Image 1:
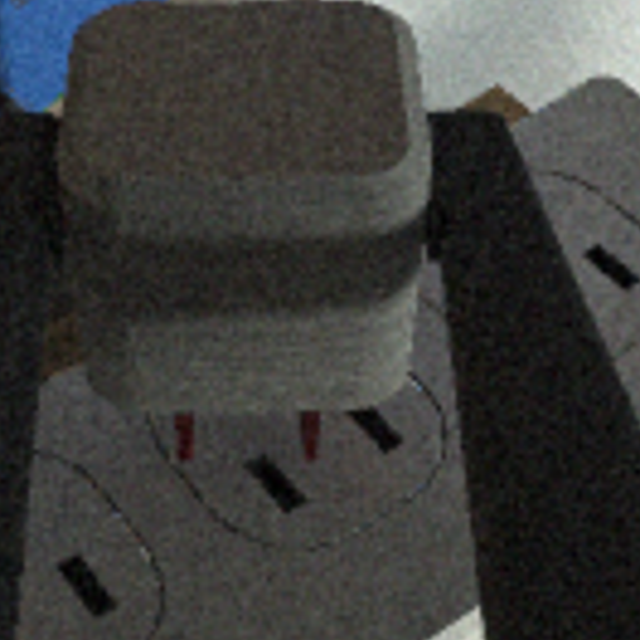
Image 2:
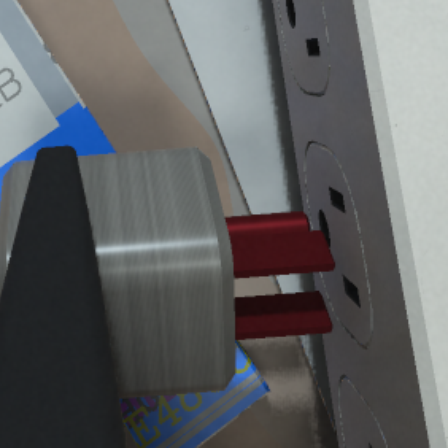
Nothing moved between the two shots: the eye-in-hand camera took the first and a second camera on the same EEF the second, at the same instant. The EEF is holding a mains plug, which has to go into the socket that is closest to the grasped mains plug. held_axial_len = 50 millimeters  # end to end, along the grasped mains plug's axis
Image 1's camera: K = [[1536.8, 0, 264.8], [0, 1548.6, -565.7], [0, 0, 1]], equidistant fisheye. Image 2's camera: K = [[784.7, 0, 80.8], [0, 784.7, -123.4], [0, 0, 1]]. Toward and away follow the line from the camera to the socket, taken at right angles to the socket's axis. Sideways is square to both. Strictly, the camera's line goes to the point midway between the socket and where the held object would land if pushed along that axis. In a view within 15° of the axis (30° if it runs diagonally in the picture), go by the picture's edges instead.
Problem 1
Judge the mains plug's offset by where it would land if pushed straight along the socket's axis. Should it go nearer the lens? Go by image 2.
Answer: Yes
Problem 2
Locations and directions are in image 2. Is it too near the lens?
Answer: No
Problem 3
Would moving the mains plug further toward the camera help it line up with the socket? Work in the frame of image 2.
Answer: Yes
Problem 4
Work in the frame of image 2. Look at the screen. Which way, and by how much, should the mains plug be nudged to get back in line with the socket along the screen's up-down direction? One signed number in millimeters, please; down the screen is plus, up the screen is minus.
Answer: -2.2 mm
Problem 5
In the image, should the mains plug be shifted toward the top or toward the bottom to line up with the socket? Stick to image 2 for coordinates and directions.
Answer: Toward the top
